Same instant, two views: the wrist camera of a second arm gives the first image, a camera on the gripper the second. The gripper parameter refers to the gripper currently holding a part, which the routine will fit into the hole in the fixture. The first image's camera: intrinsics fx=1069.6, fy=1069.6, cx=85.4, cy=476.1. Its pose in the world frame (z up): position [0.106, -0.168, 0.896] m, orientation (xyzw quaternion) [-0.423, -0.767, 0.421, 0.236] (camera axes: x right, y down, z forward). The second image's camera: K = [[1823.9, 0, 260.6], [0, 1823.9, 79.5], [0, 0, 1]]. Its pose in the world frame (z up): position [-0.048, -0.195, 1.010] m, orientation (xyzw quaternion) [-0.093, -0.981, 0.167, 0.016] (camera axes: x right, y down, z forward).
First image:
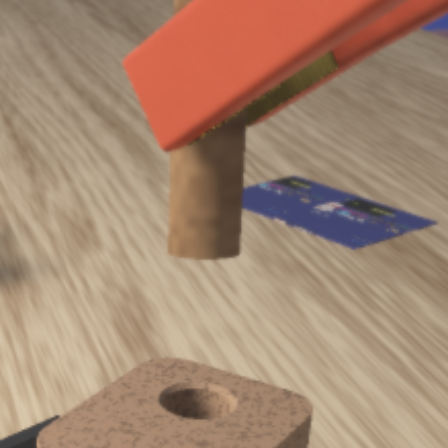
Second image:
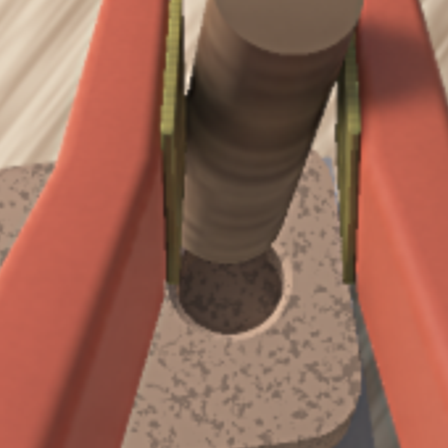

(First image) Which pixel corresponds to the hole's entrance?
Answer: (197, 400)
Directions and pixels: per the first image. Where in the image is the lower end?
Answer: (203, 253)
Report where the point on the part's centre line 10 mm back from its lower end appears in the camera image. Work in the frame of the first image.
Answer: (205, 193)
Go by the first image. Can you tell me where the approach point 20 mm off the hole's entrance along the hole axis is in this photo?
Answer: (204, 299)
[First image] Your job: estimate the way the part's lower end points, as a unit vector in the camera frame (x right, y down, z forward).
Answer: [0.00, 0.93, 0.37]
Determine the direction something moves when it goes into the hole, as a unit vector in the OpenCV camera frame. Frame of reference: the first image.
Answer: [-0.01, 0.85, 0.53]
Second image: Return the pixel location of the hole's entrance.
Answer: (229, 278)
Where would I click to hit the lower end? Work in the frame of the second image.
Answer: (225, 206)
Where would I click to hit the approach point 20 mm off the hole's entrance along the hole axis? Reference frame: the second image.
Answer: (226, 235)
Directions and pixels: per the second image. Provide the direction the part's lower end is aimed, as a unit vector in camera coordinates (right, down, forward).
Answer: [-0.13, 0.45, 0.88]
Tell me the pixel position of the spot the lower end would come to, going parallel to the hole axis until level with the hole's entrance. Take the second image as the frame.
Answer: (229, 271)
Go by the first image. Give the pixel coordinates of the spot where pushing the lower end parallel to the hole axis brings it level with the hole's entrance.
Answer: (193, 398)
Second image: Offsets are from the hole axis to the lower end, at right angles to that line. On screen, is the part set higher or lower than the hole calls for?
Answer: higher
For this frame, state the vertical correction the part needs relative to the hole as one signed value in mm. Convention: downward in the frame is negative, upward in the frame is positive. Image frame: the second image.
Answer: -1 mm
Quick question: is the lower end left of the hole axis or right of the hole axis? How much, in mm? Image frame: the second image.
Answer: 0 mm
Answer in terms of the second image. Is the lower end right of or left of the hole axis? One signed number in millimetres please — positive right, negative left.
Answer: 0
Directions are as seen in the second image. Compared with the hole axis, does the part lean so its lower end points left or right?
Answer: Left
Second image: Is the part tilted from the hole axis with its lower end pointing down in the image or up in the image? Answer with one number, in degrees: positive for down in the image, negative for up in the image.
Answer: 8
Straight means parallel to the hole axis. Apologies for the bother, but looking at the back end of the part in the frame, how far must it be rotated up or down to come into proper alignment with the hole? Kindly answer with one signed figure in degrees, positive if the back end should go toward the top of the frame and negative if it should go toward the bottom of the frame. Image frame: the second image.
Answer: -8°
